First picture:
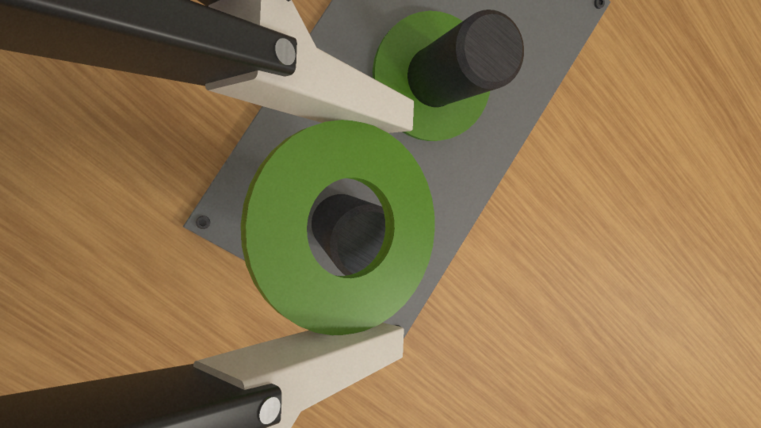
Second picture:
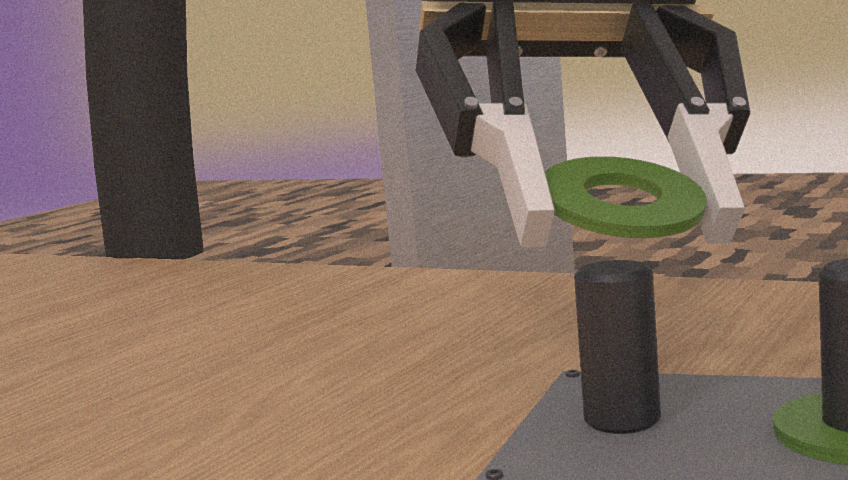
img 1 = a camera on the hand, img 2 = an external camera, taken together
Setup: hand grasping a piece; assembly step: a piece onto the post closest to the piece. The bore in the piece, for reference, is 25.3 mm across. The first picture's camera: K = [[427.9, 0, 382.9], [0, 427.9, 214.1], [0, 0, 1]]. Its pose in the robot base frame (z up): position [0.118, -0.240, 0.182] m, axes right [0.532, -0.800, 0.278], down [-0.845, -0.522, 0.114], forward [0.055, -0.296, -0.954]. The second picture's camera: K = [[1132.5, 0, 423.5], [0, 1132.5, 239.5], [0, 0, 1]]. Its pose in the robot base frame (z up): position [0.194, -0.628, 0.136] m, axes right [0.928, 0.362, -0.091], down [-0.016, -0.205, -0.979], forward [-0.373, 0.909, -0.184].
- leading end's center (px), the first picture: (345, 227)
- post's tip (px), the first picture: (370, 244)
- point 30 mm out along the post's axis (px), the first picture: (401, 267)
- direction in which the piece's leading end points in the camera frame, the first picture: [-0.56, -0.03, 0.83]
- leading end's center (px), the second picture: (621, 200)
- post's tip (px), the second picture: (612, 267)
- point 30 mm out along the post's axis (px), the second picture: (607, 173)
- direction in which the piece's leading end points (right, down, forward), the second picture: [-0.05, 0.89, 0.46]
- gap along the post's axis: 18.8 mm
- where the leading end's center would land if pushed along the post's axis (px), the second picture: (624, 257)
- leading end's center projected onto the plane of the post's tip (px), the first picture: (333, 218)
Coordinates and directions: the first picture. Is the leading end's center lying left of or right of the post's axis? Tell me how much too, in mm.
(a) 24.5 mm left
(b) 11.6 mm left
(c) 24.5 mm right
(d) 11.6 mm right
b
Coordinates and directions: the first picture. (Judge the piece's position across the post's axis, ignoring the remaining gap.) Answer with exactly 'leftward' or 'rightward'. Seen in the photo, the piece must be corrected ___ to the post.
rightward
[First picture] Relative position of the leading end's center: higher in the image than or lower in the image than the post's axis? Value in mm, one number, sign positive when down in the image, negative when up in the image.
-8.7
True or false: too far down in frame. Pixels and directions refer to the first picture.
False
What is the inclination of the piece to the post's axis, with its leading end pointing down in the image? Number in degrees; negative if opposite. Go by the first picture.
+4
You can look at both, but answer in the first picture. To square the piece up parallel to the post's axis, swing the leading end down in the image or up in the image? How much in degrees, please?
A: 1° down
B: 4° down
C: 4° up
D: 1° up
C
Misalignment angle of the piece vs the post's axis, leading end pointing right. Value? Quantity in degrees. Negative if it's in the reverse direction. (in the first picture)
-18
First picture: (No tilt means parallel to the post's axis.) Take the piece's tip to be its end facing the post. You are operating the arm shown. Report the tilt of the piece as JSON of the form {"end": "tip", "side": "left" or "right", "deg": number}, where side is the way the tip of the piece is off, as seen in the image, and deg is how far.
{"end": "tip", "side": "left", "deg": 18}
